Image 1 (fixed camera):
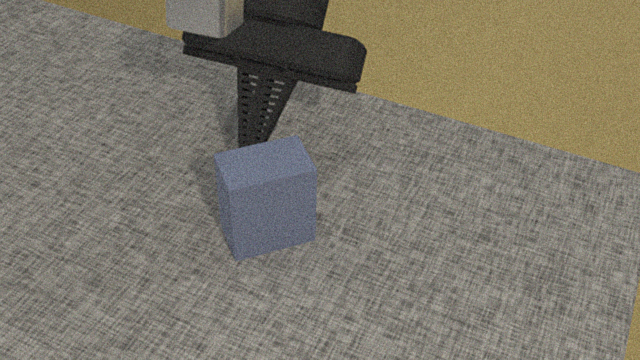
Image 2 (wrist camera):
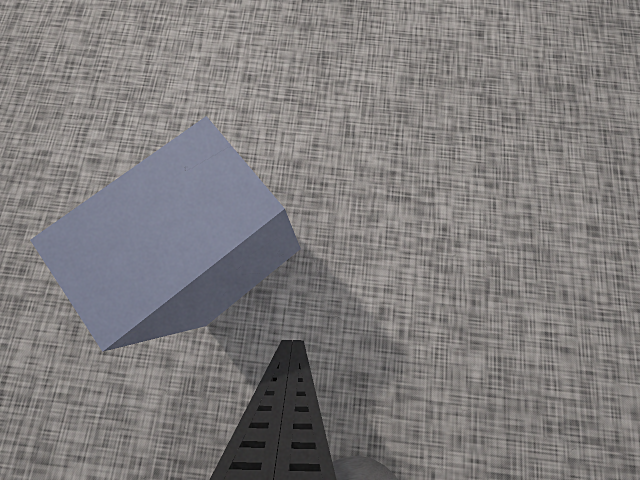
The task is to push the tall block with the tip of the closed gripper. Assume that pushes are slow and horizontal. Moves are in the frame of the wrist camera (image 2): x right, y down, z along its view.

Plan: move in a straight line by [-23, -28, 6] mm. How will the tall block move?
It slides along with almost no turn.
